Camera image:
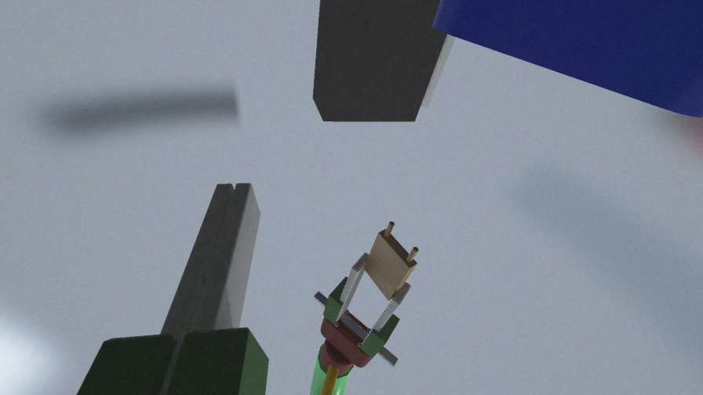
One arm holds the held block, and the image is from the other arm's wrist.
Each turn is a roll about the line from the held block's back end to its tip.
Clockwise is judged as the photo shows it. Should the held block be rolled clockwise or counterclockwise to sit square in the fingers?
Counterclockwise
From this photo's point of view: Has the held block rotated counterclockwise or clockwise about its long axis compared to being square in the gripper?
Clockwise
